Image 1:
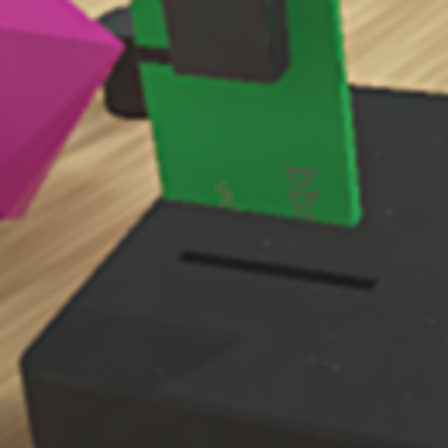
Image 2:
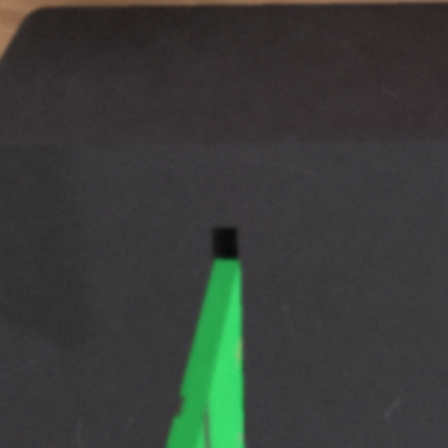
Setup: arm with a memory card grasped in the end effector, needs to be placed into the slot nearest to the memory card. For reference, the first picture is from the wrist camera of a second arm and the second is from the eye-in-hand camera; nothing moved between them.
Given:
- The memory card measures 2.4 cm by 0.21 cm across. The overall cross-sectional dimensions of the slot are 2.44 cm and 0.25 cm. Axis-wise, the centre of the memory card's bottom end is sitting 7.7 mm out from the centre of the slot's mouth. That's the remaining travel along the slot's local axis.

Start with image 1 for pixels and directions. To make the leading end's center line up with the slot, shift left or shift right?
Right

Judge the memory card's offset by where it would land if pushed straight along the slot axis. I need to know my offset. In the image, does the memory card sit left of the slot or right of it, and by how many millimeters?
Left of it, 1.2 mm

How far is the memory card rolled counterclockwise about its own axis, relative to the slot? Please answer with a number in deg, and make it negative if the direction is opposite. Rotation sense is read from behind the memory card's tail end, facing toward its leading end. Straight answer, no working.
-1

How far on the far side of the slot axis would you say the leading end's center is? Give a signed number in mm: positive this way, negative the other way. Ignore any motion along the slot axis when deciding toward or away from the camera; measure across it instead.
1.3

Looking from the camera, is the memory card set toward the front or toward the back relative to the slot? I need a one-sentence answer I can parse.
It is set toward the back.

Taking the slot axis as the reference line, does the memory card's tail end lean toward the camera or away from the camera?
Toward

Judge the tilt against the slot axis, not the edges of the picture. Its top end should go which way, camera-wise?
Away from the camera.

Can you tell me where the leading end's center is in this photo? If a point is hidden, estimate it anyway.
[258, 207]

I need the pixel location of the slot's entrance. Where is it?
[274, 270]

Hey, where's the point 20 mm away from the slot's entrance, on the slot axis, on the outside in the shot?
[261, 117]

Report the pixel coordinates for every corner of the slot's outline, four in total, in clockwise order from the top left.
[184, 250], [378, 279], [371, 291], [176, 260]

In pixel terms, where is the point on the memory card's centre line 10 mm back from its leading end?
[249, 134]

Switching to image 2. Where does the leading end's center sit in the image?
[230, 371]

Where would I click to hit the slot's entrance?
[228, 335]

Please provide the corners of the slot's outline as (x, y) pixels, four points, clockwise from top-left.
[210, 227], [237, 227], [245, 435], [221, 436]

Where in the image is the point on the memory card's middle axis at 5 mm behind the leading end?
[223, 407]

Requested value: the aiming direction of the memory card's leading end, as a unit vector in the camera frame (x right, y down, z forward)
[0.07, -0.40, 0.91]

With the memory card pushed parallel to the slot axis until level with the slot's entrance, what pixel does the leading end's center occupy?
[235, 321]

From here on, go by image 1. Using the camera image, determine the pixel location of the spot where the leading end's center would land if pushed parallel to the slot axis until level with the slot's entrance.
[263, 265]

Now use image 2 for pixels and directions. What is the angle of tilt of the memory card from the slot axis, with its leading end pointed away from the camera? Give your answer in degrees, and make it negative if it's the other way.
-1
